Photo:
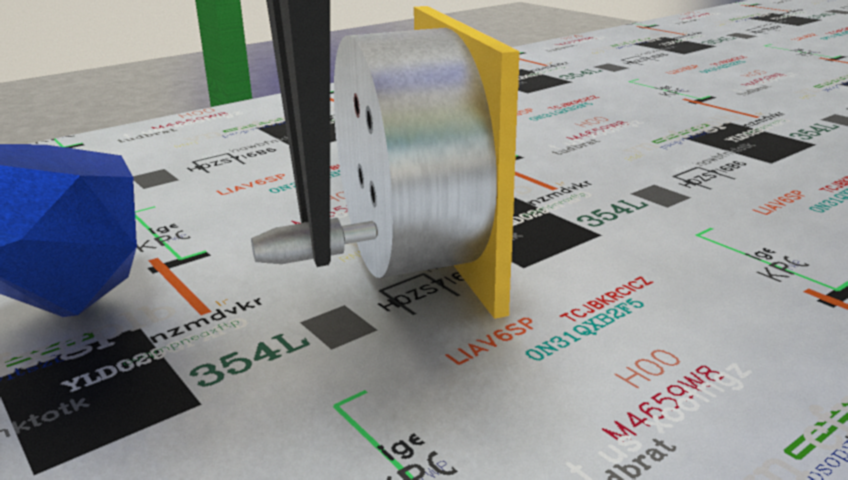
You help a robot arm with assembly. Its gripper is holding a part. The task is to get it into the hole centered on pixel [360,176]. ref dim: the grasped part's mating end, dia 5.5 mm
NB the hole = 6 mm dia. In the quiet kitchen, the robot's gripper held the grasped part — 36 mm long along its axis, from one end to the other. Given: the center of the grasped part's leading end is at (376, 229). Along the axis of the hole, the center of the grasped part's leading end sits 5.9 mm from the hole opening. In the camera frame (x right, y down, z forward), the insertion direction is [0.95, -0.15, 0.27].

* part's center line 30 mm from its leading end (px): (274, 246)
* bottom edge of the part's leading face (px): (377, 235)
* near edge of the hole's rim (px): (362, 175)
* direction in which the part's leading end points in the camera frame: [0.94, -0.17, 0.30]
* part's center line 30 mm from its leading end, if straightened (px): (273, 245)
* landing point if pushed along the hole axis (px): (395, 226)
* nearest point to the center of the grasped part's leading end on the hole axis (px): (344, 178)
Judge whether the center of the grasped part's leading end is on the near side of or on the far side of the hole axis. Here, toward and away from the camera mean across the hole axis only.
near side
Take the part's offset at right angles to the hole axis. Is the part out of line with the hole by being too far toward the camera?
Yes
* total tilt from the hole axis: 2°
